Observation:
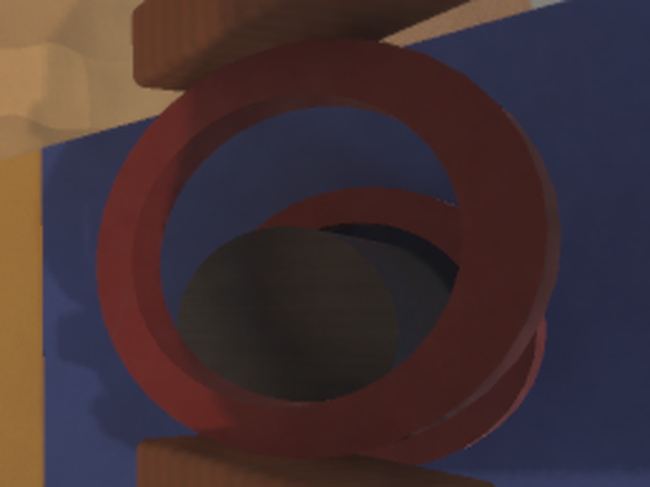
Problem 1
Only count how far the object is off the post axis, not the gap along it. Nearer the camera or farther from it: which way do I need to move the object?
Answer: Farther from it.
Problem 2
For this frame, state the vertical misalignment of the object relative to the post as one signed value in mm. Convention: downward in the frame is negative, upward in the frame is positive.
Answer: +8.5 mm
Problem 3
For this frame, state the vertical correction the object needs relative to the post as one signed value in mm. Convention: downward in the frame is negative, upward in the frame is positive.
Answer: -8.5 mm
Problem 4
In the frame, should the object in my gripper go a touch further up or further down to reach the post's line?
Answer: down
